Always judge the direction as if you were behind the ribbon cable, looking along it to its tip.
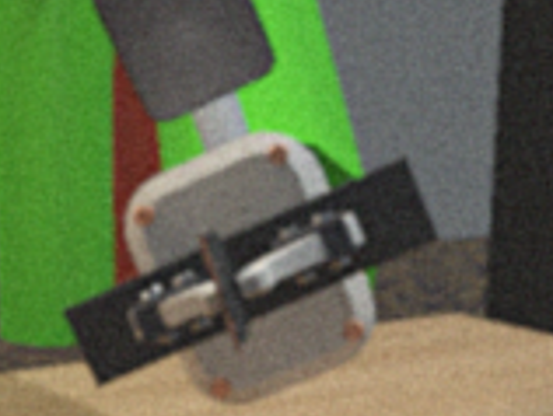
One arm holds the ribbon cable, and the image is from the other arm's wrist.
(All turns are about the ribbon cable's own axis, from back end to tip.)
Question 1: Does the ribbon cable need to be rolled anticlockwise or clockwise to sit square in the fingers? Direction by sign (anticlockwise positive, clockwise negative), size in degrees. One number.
-5

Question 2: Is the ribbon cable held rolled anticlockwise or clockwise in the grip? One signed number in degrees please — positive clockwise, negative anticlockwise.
-5
